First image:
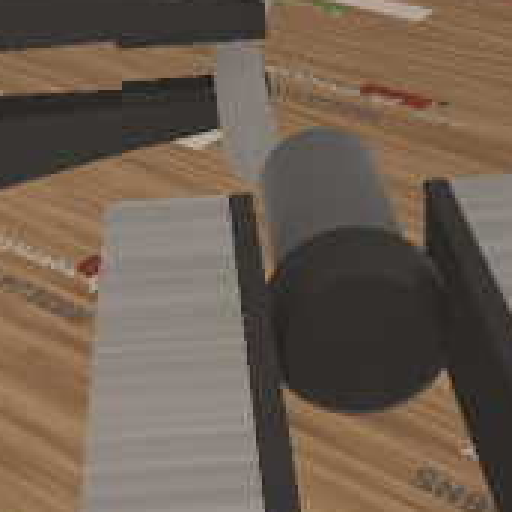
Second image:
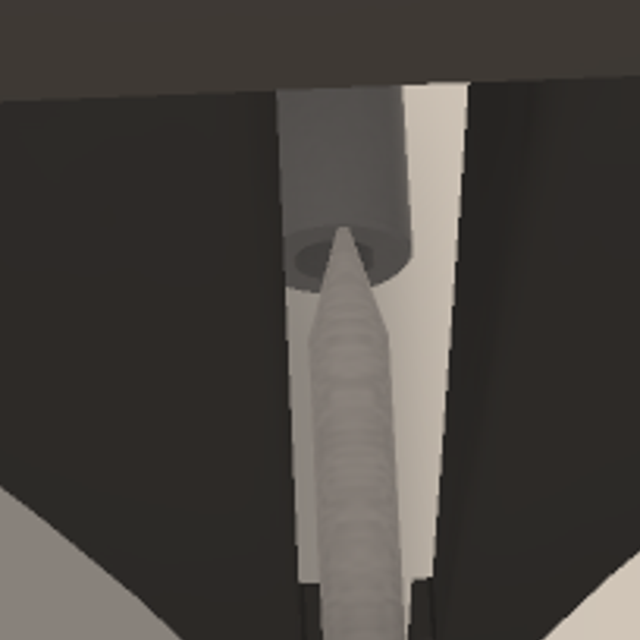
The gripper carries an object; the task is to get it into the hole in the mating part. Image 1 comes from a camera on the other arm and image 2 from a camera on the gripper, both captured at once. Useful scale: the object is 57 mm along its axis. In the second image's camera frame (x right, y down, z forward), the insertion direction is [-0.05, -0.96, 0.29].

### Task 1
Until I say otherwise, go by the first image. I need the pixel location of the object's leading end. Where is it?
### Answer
(258, 187)
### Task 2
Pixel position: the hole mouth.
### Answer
(319, 181)
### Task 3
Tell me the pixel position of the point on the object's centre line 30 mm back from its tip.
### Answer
(237, 70)
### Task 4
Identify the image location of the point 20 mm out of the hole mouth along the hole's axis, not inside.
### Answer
(297, 98)
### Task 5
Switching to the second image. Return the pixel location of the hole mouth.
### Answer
(335, 260)
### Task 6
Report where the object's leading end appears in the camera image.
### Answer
(343, 229)
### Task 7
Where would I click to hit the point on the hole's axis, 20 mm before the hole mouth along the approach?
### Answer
(348, 510)
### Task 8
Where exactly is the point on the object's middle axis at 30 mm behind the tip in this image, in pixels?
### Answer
(362, 621)
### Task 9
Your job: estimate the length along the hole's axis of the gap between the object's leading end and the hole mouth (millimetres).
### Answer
1 mm
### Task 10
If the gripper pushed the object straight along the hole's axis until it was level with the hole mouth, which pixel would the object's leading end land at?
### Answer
(342, 221)
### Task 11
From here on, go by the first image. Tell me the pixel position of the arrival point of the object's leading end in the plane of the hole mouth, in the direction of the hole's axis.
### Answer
(258, 190)
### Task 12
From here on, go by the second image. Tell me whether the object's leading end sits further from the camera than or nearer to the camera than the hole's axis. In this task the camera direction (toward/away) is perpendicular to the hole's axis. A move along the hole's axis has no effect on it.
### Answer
Nearer
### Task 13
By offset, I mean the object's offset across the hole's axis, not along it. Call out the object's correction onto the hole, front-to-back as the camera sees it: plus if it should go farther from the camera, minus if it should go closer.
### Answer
+6 mm
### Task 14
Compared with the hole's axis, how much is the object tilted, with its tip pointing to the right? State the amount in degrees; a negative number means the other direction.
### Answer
0
